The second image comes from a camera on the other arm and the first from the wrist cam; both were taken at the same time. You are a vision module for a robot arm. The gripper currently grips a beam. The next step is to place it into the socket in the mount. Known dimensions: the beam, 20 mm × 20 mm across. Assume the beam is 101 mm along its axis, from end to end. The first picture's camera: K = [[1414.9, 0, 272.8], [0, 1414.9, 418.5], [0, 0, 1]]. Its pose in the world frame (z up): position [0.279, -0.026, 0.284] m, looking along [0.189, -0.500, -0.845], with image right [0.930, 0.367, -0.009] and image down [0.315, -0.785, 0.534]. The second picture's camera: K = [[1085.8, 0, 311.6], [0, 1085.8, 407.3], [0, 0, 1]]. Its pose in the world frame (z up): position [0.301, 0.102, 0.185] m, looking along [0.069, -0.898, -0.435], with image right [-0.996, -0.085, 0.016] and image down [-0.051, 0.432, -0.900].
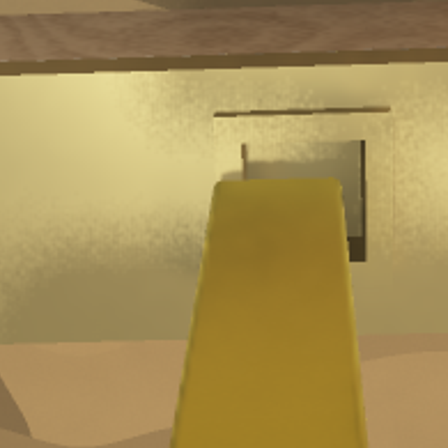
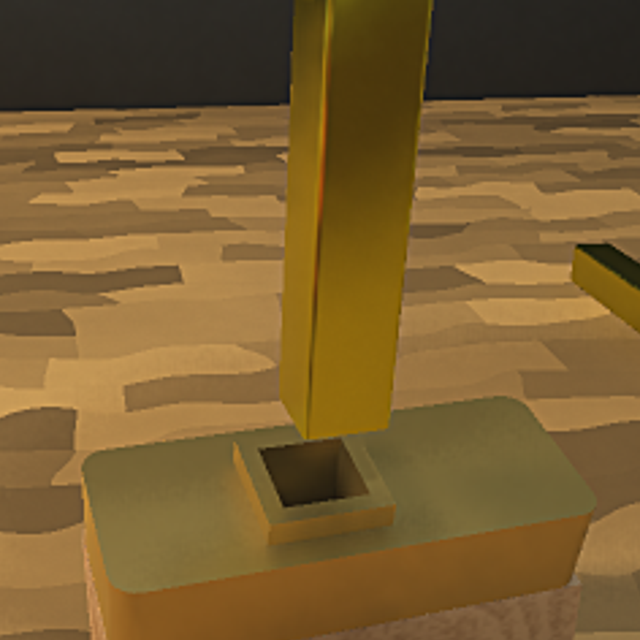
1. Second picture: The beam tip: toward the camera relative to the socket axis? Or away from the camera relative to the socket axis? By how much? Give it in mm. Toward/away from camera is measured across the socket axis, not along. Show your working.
Tip at [332, 410], socket at [313, 471]
Gap along the axis ≈ 14.7 mm
Pushed straight in, it lands at [326, 460]
Its miss has a component of 11.9 px away from the camera
Scale that way ≈ 2.83 px/mm
Offset = 11.9 / 2.83 = 4.2 mm
Answer: Away, 4.2 mm
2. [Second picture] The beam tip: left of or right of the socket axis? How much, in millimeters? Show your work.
Tip at [332, 410], socket at [313, 471]
Gap along the axis ≈ 14.7 mm
Pushed straight in, it lands at [326, 460]
Its miss has a component of 12.0 px right
Scale that way ≈ 4.35 px/mm
Offset = 12.0 / 4.35 = 2.8 mm
Answer: Right, 2.8 mm
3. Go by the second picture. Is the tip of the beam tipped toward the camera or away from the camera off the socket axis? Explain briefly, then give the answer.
If it were straight, the beam would be seen about 52° from end-on
It's seen about 58° from end-on
Its rear end leans 58 - 52 = 6° away from the camera, so its tip points toward the camera
Answer: Toward
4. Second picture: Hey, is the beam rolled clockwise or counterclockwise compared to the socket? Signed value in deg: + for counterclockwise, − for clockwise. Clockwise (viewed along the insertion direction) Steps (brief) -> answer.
Across its tip, its midline runs from [290, 416] to [374, 405]
Matched to the socket, that would run from [290, 416] to [374, 405]
So it's rolled about 0°
Answer: 0
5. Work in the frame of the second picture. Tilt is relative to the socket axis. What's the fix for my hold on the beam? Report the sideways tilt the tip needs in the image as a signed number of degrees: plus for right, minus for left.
-2°
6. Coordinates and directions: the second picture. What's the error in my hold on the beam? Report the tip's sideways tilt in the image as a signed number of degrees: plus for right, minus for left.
2°
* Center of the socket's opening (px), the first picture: [304, 203]
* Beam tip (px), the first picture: [279, 240]
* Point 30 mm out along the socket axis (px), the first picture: [305, 243]
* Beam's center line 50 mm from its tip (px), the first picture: [275, 370]
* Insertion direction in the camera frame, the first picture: [0.02, -0.34, 0.94]
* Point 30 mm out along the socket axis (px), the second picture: [325, 364]
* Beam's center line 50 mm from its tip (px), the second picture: [347, 197]
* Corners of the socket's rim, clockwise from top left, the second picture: [258, 449], [340, 437], [370, 494], [283, 508]
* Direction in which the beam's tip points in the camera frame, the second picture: [-0.05, 0.85, 0.52]
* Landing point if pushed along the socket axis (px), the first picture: [280, 221]
